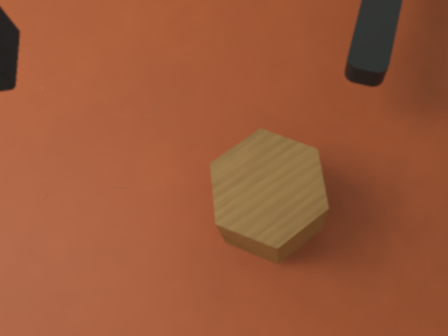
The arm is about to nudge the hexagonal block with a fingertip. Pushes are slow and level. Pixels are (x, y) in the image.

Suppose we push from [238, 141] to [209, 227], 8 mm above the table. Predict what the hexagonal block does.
It slides, and turns counterclockwise by about 30° (seen from above).
